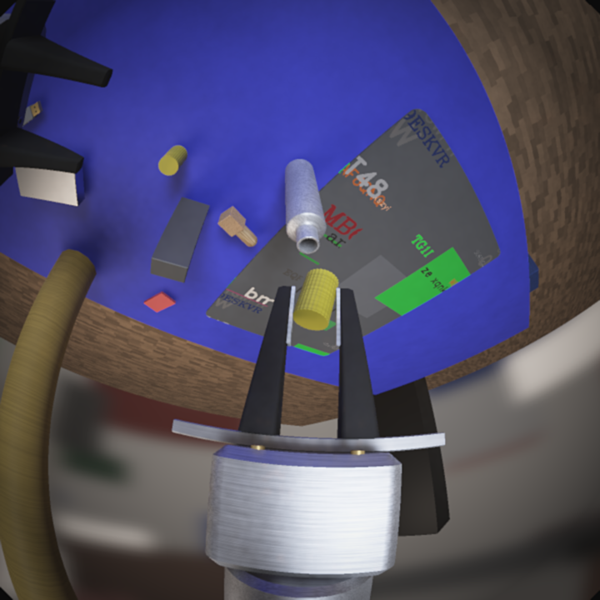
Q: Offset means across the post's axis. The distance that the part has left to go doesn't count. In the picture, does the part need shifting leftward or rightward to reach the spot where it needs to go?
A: It needs shifting leftward.
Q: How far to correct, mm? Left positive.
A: 5 mm
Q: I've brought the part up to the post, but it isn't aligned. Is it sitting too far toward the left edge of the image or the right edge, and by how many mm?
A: The right edge, 5 mm
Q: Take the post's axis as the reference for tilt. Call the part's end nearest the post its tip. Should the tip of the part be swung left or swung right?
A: It should be swung left.
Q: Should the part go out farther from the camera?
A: No
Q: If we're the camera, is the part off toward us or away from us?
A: away from us
